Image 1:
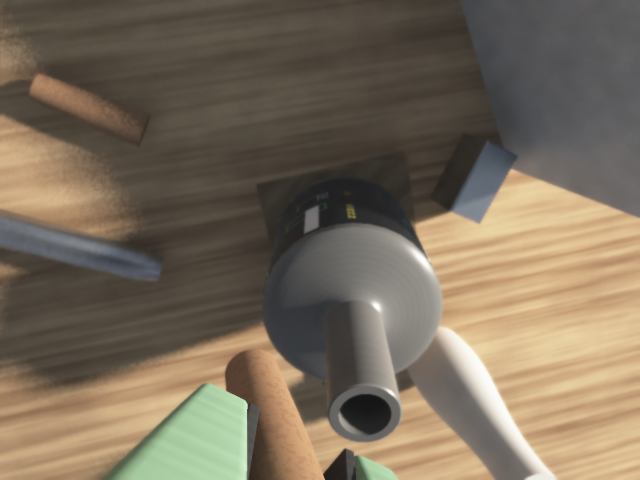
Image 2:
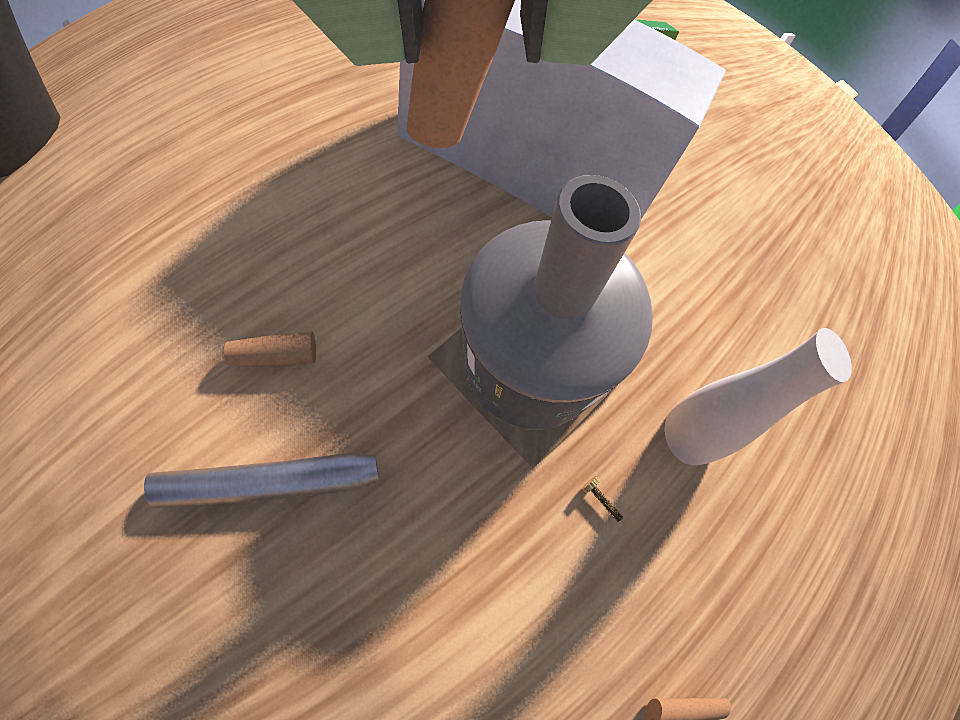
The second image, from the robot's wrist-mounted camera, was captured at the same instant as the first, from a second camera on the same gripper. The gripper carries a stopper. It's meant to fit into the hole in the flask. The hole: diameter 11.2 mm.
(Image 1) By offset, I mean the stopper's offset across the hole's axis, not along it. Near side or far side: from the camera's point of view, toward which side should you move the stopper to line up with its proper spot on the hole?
Far side
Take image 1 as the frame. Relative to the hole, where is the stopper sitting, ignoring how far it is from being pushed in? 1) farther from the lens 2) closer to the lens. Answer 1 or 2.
2
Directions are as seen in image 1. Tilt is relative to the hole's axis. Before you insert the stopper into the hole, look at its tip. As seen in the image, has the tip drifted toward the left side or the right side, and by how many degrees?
The left side, 16 degrees
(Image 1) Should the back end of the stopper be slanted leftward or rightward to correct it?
It should be slanted leftward.
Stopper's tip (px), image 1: (251, 371)
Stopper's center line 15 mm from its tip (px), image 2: (454, 51)
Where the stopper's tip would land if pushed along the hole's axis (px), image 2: (439, 177)
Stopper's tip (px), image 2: (434, 130)
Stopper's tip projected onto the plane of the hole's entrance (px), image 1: (259, 332)
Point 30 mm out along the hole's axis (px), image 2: (651, 78)
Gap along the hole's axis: 12.1 mm
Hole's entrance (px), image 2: (600, 206)
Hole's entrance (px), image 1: (365, 415)
